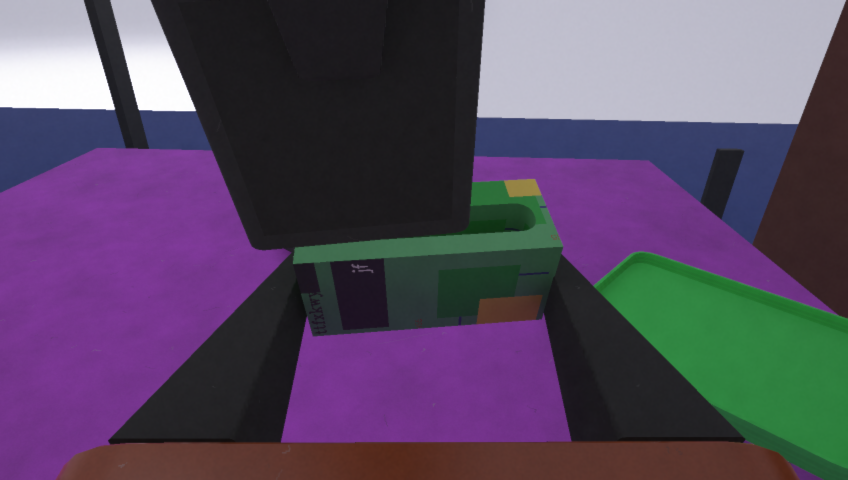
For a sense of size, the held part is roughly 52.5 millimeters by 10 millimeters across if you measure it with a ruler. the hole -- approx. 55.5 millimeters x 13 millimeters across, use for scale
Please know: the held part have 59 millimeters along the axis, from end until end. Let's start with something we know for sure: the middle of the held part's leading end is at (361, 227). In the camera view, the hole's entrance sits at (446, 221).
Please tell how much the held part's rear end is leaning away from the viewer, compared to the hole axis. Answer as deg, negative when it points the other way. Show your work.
If it were straight, the held part would be seen about 48° from end-on
It's seen about 46° from end-on
Its rear end leans 48 - 46 = 2° toward the viewer, so its leading end points away from the viewer
Answer: -2
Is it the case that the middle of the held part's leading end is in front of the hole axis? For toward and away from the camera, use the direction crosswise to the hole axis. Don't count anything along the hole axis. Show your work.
Leading end at (361, 227), hole at (446, 221)
Gap along the axis ≈ 20.4 mm
Pushed straight in, it lands at (367, 282)
Its miss has a component of 60.0 px toward the viewer
Scale that way ≈ 2.45 px/mm
Offset = 60.0 / 2.45 = 24.5 mm
Answer: Yes
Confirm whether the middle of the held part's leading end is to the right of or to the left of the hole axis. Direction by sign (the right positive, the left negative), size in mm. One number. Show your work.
Leading end at (361, 227), hole at (446, 221)
Gap along the axis ≈ 20.4 mm
Pushed straight in, it lands at (367, 282)
Its miss has a component of 80.0 px to the left
Scale that way ≈ 3.45 px/mm
Offset = 80.0 / 3.45 = 23.2 mm
Answer: -23.2
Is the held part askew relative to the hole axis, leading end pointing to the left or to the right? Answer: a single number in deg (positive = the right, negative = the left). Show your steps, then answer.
Leading end at (361, 227)
30 mm back along its center line: (343, 118)
If it were straight, that would be at (347, 115)
The difference has a component of 3.7 px to the left
At about 5.11 px/mm, that's 3.7 / 5.11 = 0.7 mm
Its rear end leans asin(0.7 / 30) = 1° that way, so its leading end points to the right
Answer: 1
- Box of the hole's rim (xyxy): [356, 202, 539, 241]
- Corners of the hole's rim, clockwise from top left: (356, 212), (529, 202), (539, 229), (356, 241)
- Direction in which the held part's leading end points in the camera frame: [0.02, 0.68, 0.73]
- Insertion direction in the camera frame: [0.00, 0.70, 0.71]
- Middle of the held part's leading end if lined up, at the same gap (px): (449, 166)
